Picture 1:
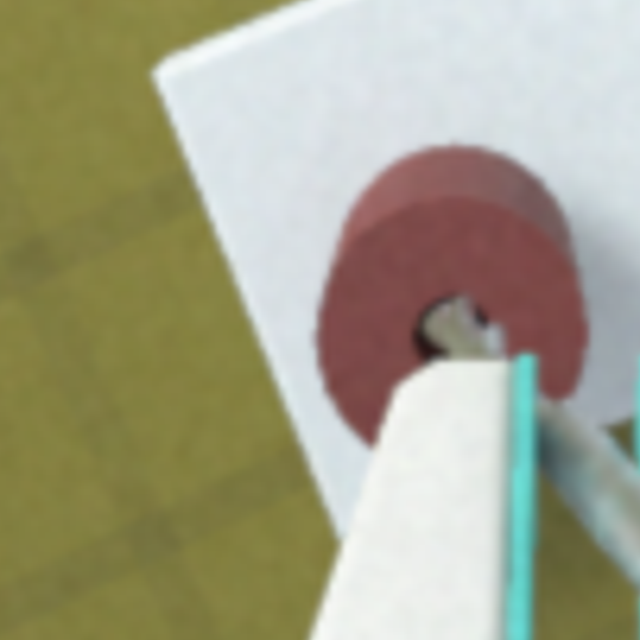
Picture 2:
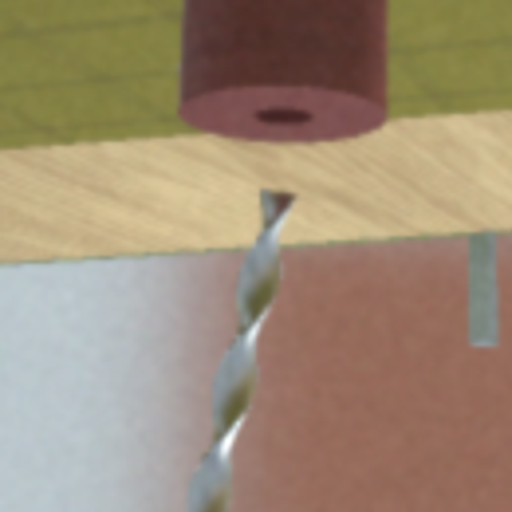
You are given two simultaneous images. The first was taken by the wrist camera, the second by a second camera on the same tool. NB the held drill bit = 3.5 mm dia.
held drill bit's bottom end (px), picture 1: [451, 315]
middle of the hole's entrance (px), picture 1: [451, 335]
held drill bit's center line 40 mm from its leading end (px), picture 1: [611, 495]
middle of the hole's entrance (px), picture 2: [282, 116]
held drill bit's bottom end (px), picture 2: [279, 193]
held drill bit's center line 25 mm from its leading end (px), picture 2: [210, 491]
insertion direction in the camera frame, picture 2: [0.04, -0.96, 0.29]
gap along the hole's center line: 6.0 mm
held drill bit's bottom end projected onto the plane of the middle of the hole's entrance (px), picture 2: [280, 124]
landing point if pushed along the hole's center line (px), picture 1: [452, 295]
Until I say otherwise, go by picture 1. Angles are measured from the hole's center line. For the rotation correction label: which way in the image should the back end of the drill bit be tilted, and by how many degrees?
Left, 11°
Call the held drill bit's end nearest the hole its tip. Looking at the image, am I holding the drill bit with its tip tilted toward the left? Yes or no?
Yes
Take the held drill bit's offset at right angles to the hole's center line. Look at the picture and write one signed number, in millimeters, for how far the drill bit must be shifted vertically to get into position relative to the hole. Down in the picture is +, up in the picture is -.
+2.6 mm
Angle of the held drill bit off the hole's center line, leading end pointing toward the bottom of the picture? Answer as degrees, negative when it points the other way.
0
